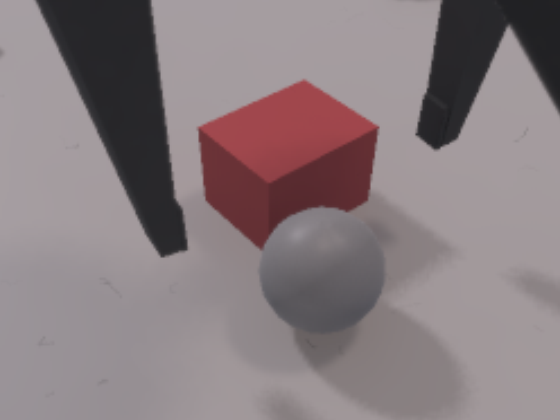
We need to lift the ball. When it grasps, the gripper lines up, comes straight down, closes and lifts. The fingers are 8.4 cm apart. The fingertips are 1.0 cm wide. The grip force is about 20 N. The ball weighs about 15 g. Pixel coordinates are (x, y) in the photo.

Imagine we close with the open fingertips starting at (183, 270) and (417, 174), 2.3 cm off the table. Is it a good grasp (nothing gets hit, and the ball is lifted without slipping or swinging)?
No
